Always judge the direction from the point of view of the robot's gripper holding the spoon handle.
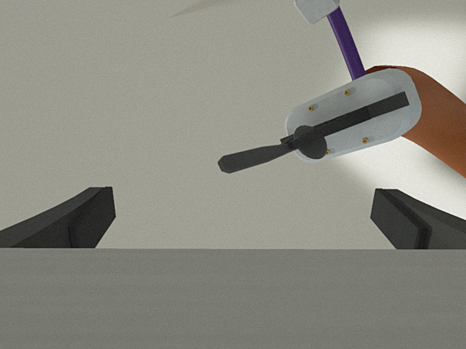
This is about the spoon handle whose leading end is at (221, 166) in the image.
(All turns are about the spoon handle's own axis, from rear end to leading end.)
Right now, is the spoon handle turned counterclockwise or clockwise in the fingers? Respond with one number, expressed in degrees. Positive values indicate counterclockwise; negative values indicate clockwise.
-11.9
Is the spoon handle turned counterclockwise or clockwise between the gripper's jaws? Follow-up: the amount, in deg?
Clockwise, 11.9°
